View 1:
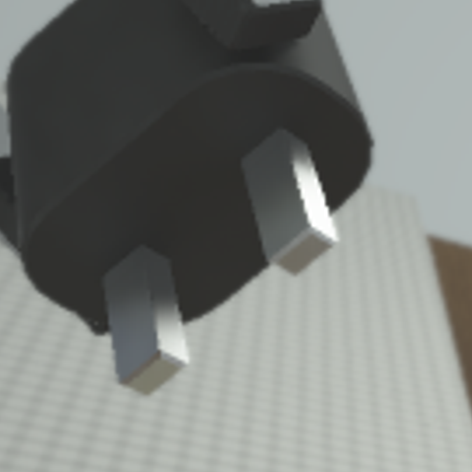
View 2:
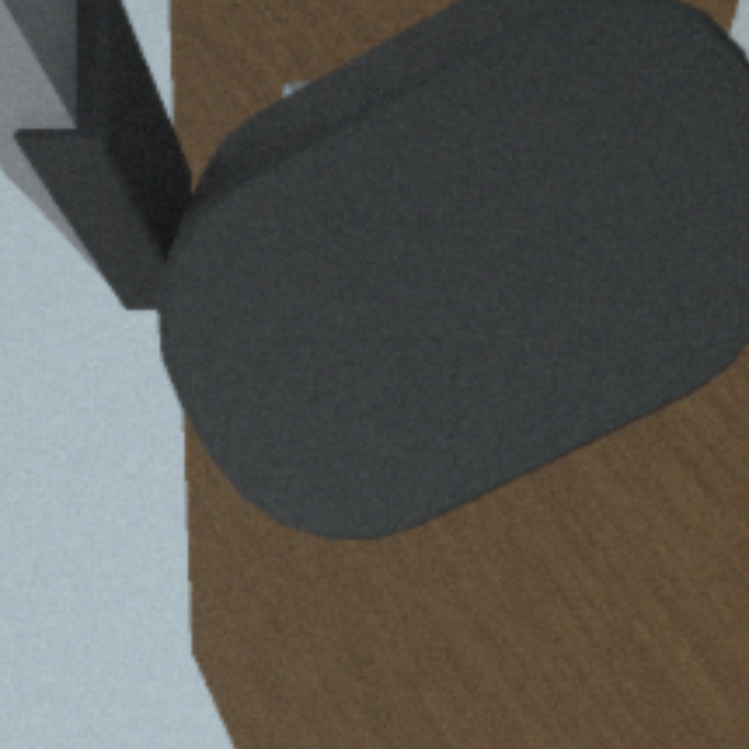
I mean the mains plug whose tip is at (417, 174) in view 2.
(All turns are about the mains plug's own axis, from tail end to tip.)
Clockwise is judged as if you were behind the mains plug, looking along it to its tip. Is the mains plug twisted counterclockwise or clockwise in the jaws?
counterclockwise

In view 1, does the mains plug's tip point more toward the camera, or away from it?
toward

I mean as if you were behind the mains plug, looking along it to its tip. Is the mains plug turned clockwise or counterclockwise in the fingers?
counterclockwise
